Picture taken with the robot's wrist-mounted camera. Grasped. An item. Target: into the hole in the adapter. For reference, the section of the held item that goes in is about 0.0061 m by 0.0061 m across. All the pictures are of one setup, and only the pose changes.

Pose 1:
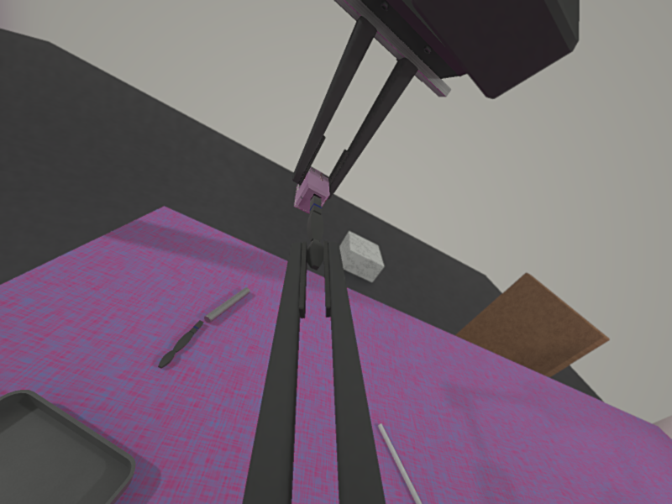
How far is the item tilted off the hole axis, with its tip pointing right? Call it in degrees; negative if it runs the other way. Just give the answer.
0

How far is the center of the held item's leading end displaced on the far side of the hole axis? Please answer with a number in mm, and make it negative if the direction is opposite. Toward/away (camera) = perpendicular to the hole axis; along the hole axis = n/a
0.0
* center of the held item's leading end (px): (315, 200)
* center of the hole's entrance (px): (315, 198)

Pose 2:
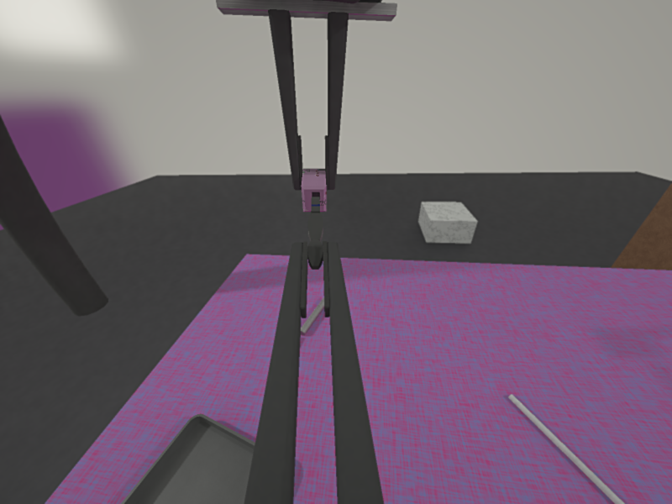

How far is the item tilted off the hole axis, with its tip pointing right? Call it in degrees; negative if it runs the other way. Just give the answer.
0

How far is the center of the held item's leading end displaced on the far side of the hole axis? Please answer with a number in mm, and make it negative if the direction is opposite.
0.0
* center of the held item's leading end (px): (315, 200)
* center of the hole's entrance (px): (315, 195)

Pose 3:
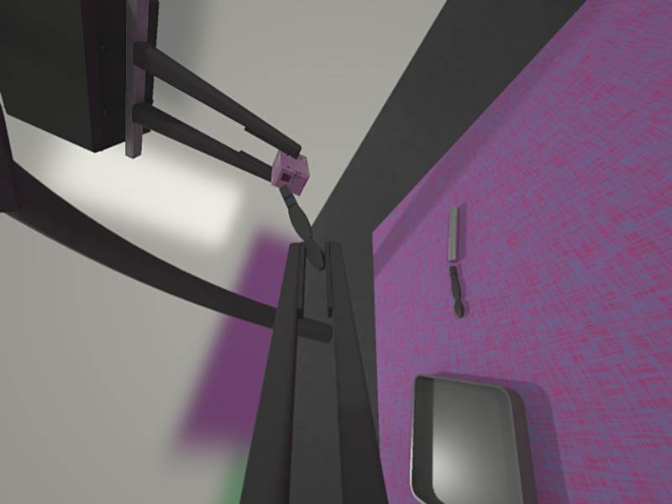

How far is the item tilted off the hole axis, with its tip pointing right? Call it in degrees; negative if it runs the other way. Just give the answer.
-16

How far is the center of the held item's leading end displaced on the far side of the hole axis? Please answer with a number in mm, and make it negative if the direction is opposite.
2.6
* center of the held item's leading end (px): (284, 188)
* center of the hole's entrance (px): (286, 178)

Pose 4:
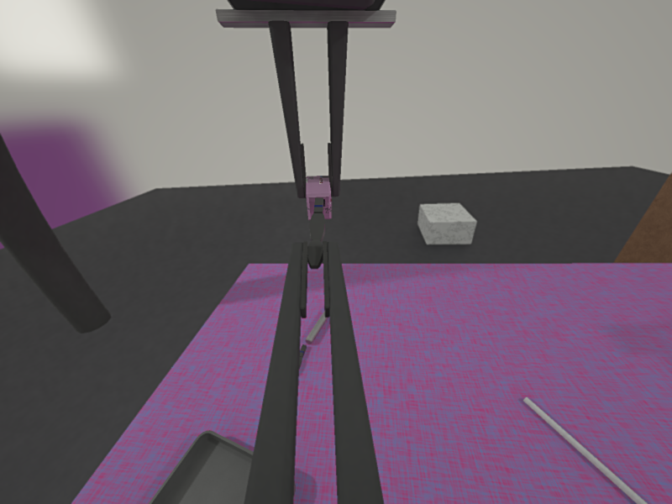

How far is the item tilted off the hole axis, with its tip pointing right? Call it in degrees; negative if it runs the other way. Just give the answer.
4

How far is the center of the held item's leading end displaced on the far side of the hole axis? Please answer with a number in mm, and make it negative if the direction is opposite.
-2.6
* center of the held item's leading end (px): (319, 201)
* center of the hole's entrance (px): (320, 203)
